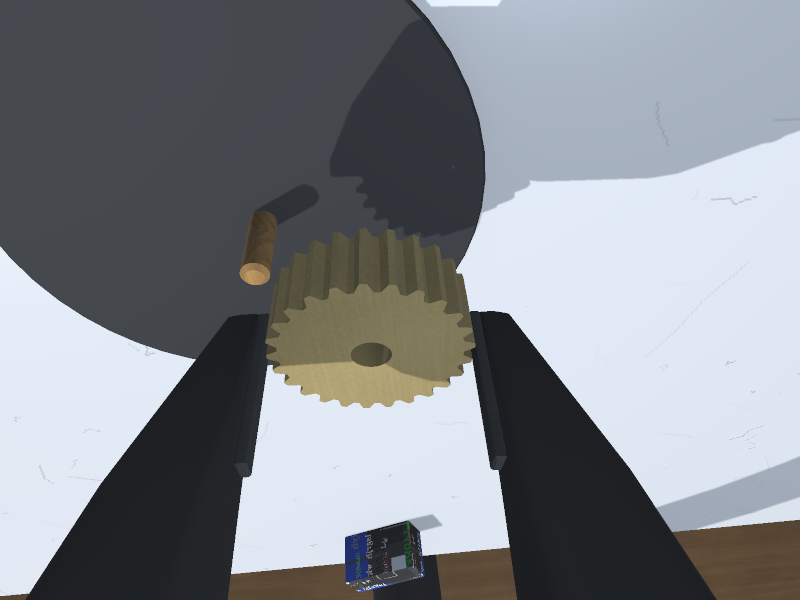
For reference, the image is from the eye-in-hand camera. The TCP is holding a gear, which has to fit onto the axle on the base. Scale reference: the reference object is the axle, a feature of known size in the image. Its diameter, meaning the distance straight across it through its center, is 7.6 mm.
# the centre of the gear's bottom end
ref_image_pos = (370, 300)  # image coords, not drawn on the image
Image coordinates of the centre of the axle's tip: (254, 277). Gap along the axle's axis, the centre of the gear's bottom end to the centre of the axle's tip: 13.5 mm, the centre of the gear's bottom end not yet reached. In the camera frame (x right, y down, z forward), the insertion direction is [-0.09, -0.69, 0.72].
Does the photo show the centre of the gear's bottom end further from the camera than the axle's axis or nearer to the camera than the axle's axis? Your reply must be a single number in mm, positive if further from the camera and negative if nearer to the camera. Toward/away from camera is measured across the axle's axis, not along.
-6.7

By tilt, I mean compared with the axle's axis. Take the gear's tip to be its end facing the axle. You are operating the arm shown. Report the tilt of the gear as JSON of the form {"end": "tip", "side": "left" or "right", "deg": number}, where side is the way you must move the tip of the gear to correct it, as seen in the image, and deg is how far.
{"end": "tip", "side": "left", "deg": 2}

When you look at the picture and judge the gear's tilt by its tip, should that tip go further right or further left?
The tip should go further left.

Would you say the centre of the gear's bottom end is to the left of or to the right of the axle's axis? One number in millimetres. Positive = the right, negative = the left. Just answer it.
28.5

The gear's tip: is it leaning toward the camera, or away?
toward

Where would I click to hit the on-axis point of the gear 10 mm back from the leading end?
(371, 334)

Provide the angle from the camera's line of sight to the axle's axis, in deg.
42

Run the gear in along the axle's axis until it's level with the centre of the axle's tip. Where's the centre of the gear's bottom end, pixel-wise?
(368, 264)

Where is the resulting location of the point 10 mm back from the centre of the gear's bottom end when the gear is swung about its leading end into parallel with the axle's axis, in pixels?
(372, 331)

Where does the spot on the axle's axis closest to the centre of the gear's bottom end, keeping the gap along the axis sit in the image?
(248, 315)
